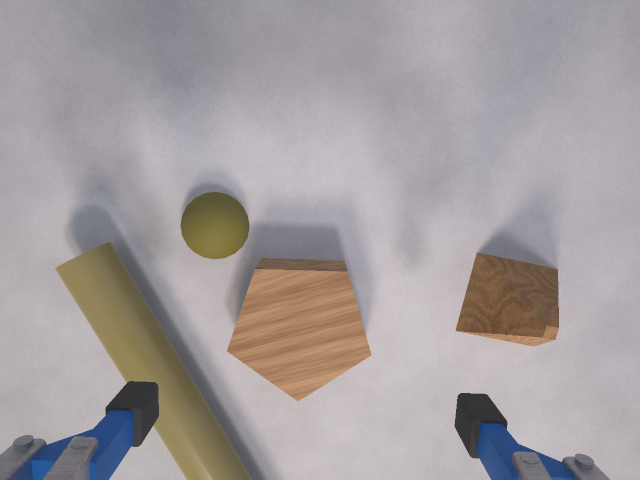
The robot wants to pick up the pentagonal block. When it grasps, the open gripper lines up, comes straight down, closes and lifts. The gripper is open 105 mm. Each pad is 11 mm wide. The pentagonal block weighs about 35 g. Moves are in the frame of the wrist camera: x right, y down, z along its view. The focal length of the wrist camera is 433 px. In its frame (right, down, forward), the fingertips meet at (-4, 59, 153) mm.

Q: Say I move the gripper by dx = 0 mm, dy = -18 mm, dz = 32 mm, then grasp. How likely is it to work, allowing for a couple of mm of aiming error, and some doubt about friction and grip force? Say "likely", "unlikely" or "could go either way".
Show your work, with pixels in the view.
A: Open fingertips: (187, 331) and (433, 340)
Their height above the table: 26 mm
Way in: clear.
Between the pads: nothing. They close 4 mm short of it.
Answer: unlikely

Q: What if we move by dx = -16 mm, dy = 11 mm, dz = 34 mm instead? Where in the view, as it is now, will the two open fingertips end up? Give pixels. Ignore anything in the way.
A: (150, 395) and (393, 404)

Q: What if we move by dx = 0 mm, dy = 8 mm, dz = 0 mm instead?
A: (159, 422) and (455, 432)

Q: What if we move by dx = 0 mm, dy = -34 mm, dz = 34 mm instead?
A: (188, 291) and (431, 300)

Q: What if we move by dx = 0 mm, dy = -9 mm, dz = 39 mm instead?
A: (192, 346) and (427, 354)

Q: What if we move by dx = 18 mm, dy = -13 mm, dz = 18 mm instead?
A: (222, 350) and (486, 360)

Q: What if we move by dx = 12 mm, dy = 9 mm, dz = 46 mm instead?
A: (222, 381) and (449, 390)
